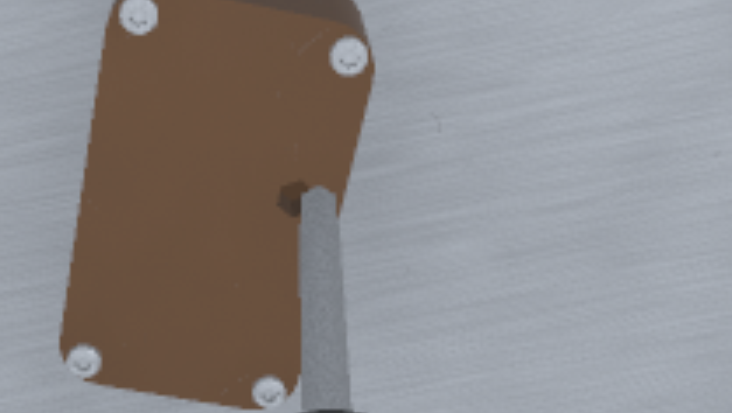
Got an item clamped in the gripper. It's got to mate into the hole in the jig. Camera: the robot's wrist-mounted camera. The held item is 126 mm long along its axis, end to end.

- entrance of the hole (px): [296, 199]
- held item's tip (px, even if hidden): [318, 202]
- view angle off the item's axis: 28°
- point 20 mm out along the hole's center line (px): [300, 242]
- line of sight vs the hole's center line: 23°
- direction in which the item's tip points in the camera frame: [0.01, -0.58, 0.82]
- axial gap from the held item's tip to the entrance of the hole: 9.5 mm
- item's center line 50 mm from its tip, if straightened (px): [333, 328]
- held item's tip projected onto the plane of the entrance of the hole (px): [316, 182]
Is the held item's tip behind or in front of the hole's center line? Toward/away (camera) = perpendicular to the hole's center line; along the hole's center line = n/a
in front
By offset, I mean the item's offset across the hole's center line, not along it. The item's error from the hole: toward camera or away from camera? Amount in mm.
Toward camera, 2.9 mm.
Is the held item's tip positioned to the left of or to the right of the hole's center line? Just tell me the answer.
right
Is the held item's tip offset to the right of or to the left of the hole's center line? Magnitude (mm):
right, 4.0 mm
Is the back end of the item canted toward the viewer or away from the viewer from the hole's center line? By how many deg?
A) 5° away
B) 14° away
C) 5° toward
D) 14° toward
A
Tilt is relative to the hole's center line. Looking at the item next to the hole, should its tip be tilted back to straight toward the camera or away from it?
Its tip should be tilted back away from the camera.
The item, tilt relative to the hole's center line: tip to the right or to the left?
right
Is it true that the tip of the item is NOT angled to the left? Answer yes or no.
yes
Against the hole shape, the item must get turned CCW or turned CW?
CW
